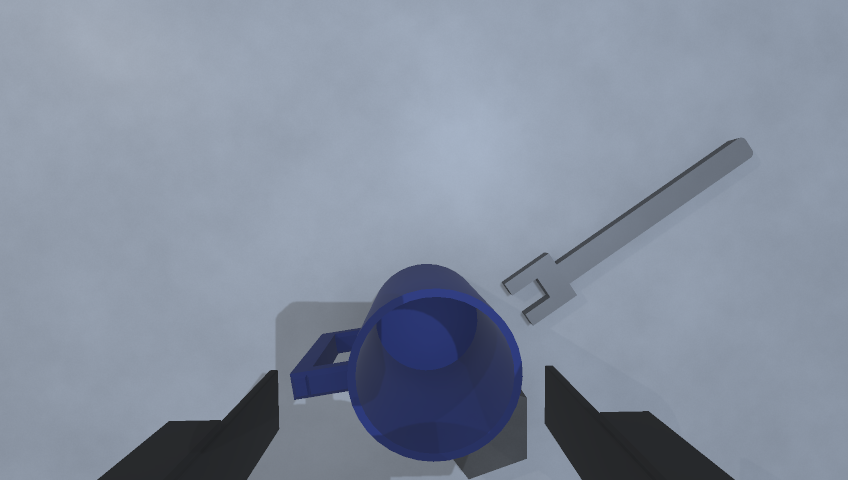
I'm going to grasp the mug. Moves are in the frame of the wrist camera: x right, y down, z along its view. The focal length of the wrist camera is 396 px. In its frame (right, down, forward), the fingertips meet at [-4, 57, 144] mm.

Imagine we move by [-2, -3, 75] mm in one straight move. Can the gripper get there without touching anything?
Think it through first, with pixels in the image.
Path of the gripper's tip: [413, 396] to [412, 336]
Height above the table: 118 mm to 43 mm
After 34 mm, a finger hits the mug at [303, 377].
Answer: No
